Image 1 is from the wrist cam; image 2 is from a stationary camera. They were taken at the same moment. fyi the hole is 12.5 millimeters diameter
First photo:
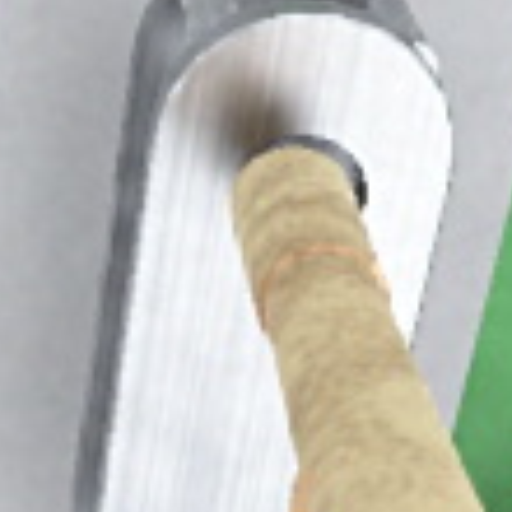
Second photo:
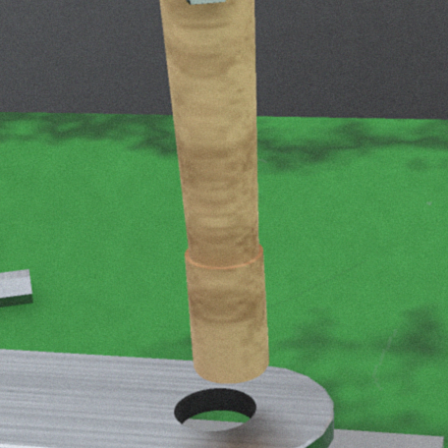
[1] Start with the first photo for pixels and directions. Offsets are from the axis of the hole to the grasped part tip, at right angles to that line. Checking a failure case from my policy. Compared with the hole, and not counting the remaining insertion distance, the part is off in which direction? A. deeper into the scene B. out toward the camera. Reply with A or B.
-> B
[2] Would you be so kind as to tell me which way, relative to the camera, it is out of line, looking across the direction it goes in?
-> Toward the camera
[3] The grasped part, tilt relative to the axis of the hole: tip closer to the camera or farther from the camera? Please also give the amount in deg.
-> 0°
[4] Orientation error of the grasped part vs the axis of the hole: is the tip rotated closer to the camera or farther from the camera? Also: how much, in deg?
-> 0°
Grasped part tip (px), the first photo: [290, 202]
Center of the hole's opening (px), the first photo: [302, 196]
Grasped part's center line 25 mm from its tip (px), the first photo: [333, 334]
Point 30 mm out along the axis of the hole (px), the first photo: [357, 352]
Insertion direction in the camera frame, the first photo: [-0.27, -0.61, 0.74]
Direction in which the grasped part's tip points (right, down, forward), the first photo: [-0.27, -0.61, 0.75]
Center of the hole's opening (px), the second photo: [215, 409]
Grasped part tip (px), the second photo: [231, 365]
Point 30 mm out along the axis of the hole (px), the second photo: [201, 238]
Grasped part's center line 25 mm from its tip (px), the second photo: [221, 221]
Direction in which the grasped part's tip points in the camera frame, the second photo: [0.05, 0.91, 0.42]
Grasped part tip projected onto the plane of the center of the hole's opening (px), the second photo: [234, 401]
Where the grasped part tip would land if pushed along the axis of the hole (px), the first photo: [279, 171]
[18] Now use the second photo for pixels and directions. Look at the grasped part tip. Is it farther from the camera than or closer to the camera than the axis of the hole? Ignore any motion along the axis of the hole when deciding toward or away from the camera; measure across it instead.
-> Farther
